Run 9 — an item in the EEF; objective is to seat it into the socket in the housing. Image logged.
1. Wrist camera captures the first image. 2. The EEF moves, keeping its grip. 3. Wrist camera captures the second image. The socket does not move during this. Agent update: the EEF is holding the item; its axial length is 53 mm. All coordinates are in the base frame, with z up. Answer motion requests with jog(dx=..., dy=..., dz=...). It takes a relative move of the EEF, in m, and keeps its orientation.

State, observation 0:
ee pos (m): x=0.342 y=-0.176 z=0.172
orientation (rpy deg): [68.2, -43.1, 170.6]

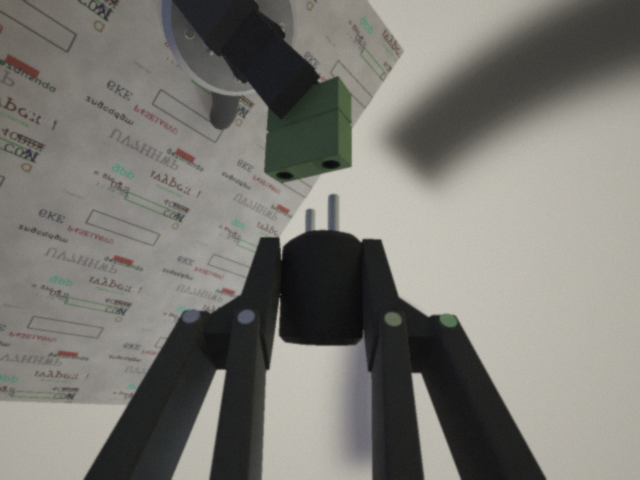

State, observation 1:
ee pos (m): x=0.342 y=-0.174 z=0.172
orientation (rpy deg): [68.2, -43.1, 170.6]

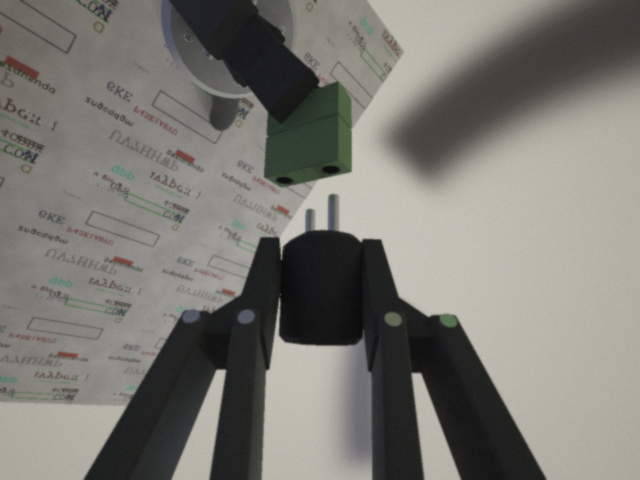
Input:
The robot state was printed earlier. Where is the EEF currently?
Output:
x=0.342 y=-0.174 z=0.172
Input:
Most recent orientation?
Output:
[68.2, -43.1, 170.6]
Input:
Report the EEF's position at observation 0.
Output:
x=0.342 y=-0.176 z=0.172
